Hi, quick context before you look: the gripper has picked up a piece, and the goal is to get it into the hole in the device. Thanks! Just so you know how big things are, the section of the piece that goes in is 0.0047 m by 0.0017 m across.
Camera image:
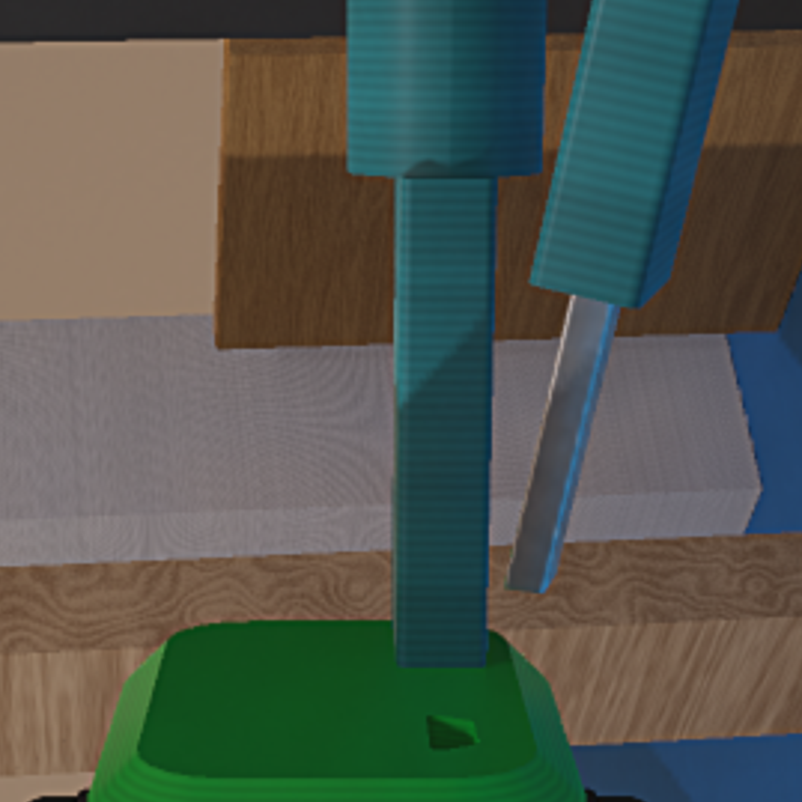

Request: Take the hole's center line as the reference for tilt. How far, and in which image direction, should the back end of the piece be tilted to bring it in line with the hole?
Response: 11° to the left

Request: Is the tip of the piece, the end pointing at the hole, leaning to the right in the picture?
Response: No

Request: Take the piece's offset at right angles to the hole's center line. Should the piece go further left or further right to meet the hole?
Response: left

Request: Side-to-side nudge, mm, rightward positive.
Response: -3 mm

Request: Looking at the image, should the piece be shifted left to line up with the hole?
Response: Yes

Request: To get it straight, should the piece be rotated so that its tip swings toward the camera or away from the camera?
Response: Toward the camera
